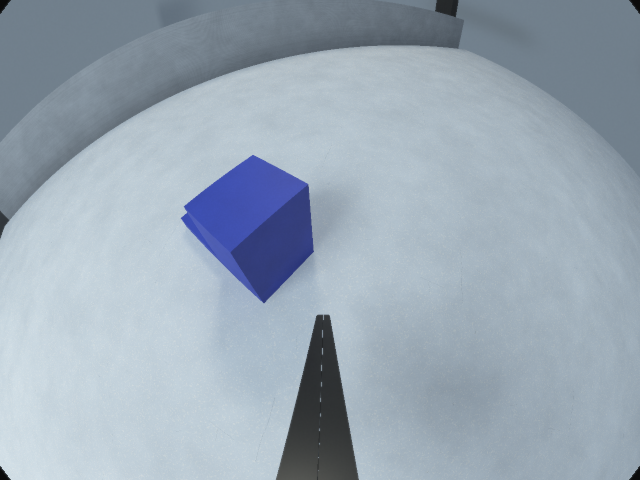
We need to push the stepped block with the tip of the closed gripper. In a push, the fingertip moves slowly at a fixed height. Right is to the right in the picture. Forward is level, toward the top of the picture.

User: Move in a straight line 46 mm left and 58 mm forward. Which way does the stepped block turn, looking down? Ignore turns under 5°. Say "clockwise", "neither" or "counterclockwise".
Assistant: neither

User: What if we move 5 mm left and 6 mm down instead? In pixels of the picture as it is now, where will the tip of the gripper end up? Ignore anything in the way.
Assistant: (314, 320)

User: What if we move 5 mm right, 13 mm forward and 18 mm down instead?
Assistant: (331, 303)

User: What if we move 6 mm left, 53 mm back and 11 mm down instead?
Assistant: (311, 423)

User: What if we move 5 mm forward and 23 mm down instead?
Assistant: (323, 319)

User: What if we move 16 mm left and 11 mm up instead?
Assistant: (285, 310)

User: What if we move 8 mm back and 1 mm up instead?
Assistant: (323, 332)

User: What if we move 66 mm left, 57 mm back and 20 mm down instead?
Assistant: (204, 415)
